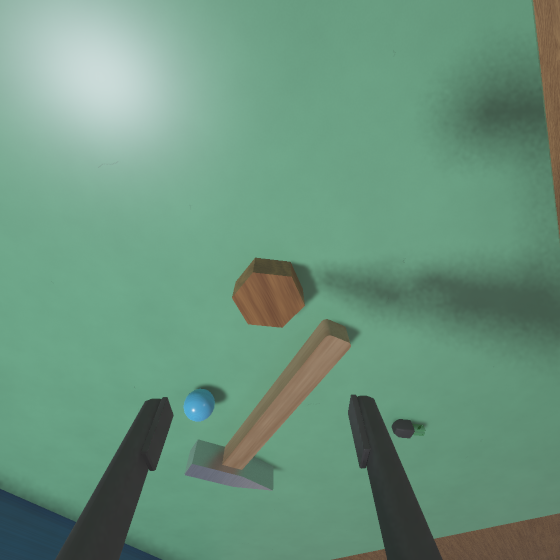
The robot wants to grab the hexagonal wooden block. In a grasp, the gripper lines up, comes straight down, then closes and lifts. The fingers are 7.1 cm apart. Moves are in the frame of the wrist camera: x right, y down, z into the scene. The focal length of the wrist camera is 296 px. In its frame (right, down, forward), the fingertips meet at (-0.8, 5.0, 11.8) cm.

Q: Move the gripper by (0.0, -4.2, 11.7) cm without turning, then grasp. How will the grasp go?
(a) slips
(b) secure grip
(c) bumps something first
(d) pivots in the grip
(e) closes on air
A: b

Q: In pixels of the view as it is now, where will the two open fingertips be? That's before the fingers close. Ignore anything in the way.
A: (225, 290) and (315, 289)
